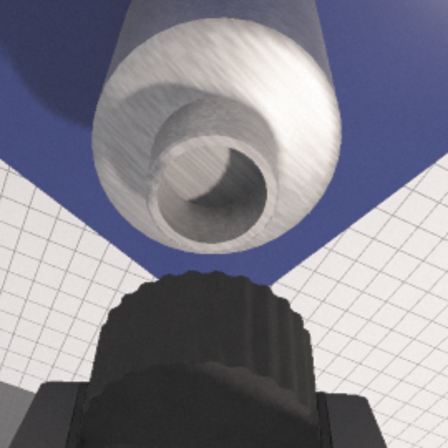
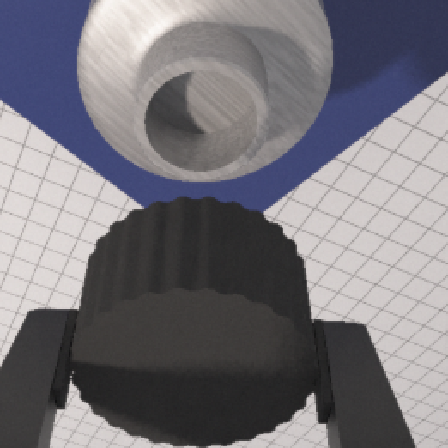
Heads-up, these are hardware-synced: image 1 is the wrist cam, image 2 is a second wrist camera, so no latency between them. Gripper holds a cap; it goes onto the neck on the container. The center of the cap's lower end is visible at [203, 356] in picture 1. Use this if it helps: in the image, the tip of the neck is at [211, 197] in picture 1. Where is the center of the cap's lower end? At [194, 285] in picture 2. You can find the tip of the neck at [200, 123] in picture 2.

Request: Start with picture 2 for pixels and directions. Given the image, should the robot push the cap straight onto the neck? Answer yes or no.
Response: Yes. It's lined up and straight, so guide it straight on.
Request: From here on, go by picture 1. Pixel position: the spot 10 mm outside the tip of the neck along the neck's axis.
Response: [210, 218]
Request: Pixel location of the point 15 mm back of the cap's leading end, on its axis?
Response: [199, 412]
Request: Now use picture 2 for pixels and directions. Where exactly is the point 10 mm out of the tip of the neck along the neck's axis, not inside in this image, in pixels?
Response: [199, 145]
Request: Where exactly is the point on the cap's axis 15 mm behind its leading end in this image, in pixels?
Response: [192, 343]
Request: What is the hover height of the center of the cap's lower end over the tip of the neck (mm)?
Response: 60
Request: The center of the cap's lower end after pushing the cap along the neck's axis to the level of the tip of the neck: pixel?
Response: [200, 123]
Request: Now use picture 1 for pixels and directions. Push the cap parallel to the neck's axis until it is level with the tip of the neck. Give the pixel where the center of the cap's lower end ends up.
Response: [211, 198]
